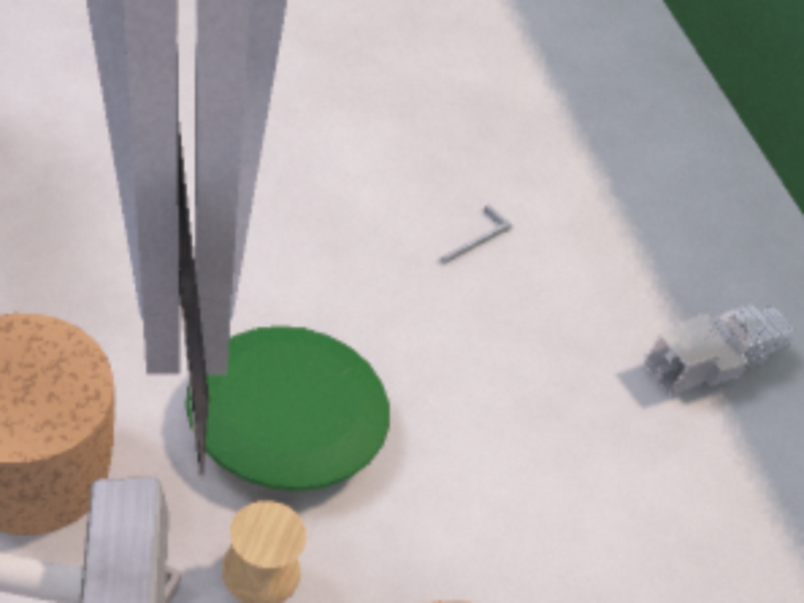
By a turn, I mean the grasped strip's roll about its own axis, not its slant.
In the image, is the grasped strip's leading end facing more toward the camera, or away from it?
away
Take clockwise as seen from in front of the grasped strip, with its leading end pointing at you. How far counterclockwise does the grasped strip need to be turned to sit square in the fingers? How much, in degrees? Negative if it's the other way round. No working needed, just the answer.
5.8
